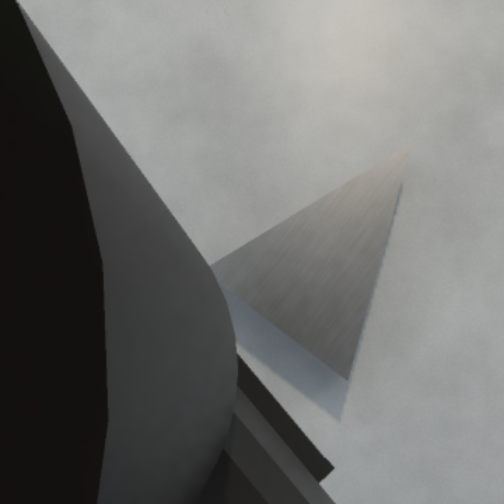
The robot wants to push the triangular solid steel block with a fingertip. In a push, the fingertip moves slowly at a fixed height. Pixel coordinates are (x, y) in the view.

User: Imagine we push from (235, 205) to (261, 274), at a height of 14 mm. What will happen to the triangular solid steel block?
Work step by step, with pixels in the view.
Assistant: In the view, it goes mostly down.
The center of mass is at (321, 265).
The push's line passes left of the center of mass.
Pushing down, left of the center of mass, turns it counterclockwise.
Answer: It slides, and turns counterclockwise by about 25° (seen from above).
